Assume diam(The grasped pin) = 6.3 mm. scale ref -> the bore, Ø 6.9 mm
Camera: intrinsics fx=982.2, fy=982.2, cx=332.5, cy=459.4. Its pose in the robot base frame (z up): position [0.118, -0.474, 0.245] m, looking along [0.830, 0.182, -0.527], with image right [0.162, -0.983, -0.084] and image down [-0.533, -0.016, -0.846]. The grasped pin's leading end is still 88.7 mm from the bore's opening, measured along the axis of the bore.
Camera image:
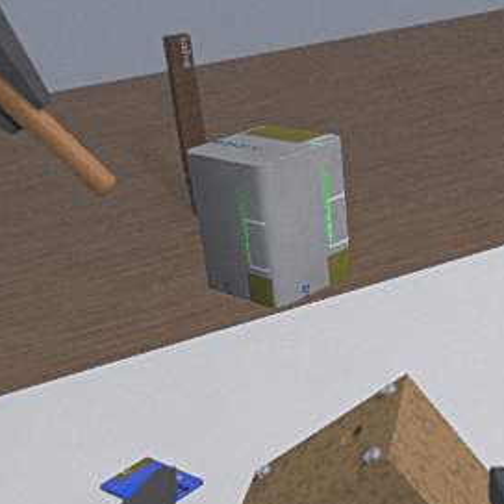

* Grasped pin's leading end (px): (109,190)
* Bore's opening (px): (351,435)
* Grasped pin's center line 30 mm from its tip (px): (9,96)
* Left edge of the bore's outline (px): (342,443)
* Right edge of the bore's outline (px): (360,426)
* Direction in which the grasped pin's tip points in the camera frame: [0.70, 0.65, 0.29]
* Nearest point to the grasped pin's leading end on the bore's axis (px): (123,177)
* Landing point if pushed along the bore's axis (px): (341,449)
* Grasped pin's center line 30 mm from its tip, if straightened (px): (17,87)

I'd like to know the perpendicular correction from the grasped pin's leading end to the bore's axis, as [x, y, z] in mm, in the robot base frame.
[5.2, -2.2, 1.5]

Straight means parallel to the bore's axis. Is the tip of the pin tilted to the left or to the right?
The tip is tilted to the right.

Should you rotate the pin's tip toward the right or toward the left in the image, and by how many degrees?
Toward the left, 4.9°

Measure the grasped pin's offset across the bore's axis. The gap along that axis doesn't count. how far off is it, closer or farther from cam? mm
closer, 3.4 mm

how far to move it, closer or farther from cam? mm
farther, 3.4 mm

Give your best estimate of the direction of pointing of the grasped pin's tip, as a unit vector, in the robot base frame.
[0.01, -0.65, -0.76]

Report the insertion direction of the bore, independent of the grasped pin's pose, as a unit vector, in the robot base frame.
[0.00, -0.57, -0.82]

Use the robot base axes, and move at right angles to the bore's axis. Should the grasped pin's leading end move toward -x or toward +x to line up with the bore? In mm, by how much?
+x, 5.2 mm
